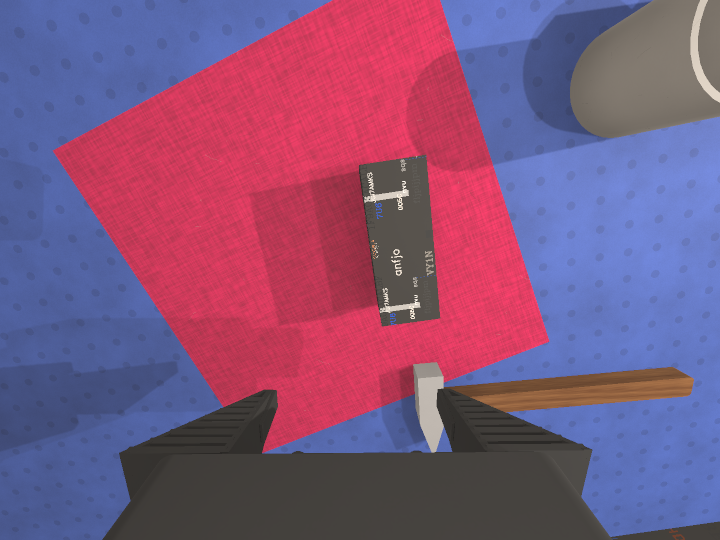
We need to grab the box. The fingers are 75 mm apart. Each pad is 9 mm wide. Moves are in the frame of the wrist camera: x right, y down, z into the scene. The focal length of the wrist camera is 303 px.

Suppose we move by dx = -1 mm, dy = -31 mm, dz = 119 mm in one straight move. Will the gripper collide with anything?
Yes
